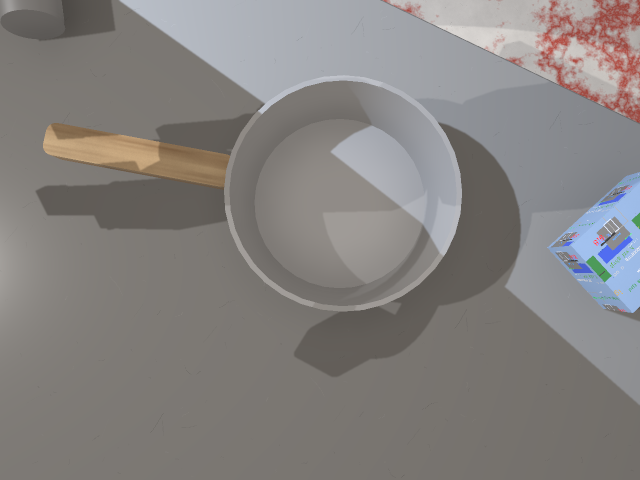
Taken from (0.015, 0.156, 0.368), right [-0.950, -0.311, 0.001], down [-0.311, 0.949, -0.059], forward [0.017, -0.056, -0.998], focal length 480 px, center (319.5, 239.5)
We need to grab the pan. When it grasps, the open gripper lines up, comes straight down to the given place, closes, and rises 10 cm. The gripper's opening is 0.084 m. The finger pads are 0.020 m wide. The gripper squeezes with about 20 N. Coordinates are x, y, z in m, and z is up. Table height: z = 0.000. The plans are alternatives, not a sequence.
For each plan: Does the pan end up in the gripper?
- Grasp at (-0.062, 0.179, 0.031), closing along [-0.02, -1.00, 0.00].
No
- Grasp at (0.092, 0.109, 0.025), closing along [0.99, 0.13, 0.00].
No
